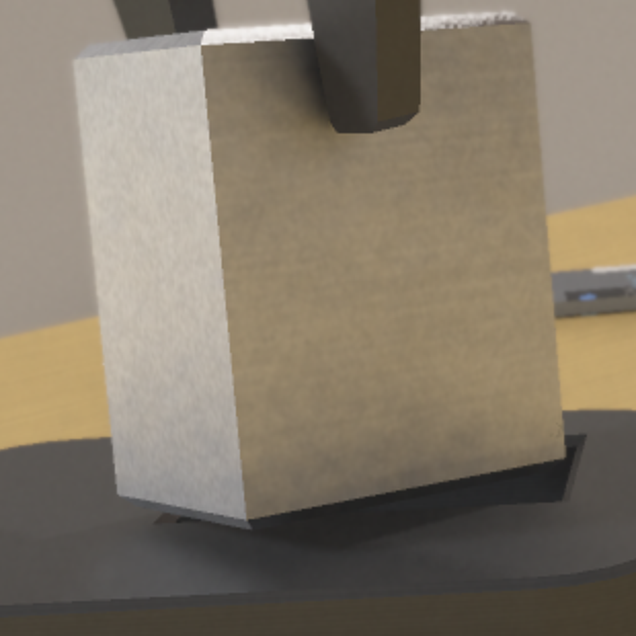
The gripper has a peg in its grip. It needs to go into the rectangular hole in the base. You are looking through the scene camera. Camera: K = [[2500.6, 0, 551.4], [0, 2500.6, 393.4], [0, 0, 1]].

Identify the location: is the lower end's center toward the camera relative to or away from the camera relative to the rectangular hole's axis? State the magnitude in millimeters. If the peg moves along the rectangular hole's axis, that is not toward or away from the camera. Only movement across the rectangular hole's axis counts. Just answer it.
9 mm toward

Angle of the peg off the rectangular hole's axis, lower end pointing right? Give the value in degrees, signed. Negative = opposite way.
0

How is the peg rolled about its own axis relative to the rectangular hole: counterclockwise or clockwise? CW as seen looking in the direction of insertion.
counterclockwise

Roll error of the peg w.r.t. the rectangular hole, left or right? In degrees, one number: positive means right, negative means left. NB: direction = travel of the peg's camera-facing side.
41

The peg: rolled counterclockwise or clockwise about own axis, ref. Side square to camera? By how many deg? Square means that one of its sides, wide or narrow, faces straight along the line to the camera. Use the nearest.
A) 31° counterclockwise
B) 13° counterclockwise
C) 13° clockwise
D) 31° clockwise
A

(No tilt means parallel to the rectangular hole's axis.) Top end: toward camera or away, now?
away
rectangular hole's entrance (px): [381, 476]
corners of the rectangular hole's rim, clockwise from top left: [223, 456], [576, 436], [558, 499], [166, 520]
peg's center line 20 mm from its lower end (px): [323, 270]
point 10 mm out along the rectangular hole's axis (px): [371, 373]
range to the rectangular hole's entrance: 23.8 cm
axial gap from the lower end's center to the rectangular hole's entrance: 1 mm
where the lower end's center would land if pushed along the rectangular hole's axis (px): [344, 502]
